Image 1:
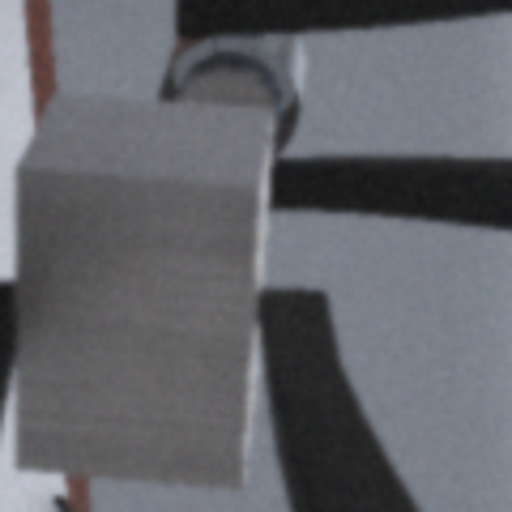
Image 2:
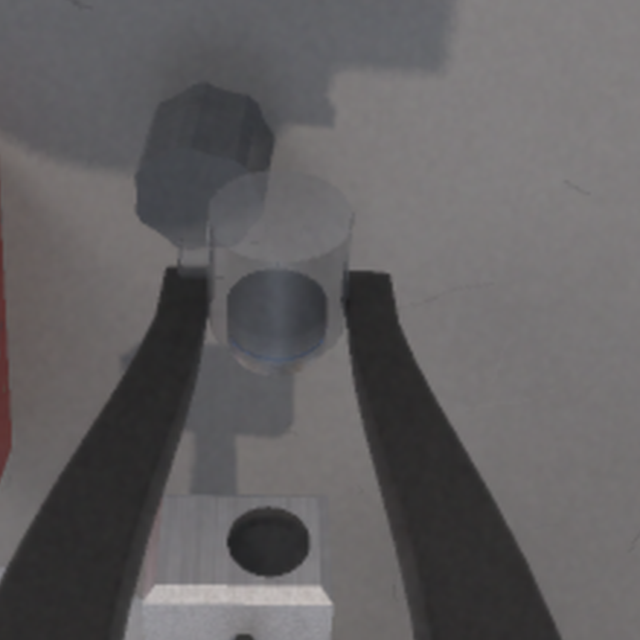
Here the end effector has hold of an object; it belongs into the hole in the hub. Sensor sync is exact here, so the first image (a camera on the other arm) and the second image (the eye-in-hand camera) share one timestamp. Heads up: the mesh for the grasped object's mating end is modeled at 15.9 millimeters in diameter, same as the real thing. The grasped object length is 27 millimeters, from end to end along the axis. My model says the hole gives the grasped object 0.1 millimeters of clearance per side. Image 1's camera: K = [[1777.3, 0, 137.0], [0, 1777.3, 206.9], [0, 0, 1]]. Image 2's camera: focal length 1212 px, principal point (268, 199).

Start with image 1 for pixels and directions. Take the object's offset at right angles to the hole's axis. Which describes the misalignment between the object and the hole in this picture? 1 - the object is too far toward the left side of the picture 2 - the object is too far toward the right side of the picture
2
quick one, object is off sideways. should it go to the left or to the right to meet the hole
to the left
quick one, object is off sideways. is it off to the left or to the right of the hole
to the right
